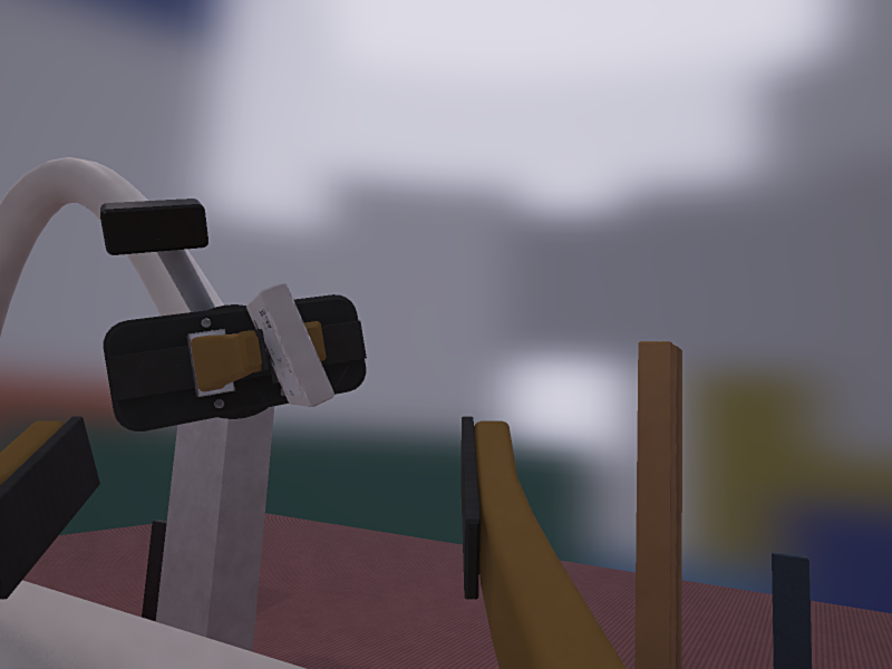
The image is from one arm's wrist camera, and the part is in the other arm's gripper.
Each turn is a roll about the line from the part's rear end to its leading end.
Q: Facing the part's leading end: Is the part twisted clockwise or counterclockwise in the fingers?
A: counterclockwise
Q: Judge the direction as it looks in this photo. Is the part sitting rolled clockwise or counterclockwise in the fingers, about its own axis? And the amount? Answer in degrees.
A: counterclockwise, 14 degrees
